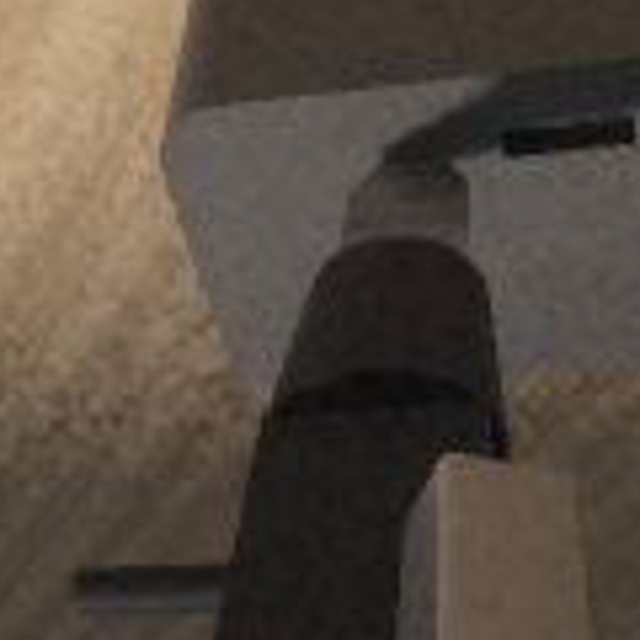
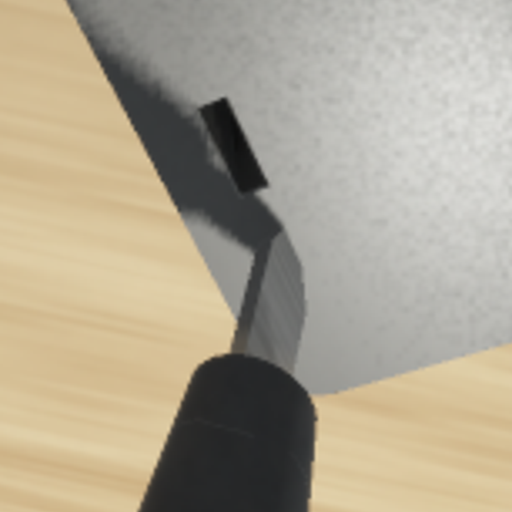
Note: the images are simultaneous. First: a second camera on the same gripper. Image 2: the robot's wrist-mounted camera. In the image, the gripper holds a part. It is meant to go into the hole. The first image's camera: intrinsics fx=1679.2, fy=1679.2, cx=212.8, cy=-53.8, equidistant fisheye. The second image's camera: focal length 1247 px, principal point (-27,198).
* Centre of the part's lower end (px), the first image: (411,166)
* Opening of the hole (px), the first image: (569,139)
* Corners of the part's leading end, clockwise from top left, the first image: (379,165), (442,158), (444,167), (381,173)
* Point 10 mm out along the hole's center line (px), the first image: (578,239)
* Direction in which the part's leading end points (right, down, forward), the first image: [0.15, -0.35, 0.93]
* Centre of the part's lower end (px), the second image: (289,248)
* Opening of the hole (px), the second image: (233,148)
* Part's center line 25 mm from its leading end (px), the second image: (235,476)
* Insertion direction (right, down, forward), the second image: [0.11, -0.58, 0.81]
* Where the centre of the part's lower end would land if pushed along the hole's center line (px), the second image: (289,246)
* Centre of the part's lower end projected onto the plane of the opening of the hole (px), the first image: (411,163)

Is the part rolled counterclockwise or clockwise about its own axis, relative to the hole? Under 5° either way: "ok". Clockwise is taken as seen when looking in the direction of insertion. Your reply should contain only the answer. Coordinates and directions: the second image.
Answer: ok

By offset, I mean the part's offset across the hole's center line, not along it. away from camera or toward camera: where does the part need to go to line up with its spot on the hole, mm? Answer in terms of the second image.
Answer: toward camera, 10.9 mm

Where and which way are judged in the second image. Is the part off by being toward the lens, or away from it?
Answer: Away from the lens, 10.9 mm.

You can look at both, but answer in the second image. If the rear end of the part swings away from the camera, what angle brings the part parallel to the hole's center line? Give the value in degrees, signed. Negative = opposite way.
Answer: -3.2

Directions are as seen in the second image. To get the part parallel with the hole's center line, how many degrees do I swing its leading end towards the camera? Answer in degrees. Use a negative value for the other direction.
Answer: -3.2
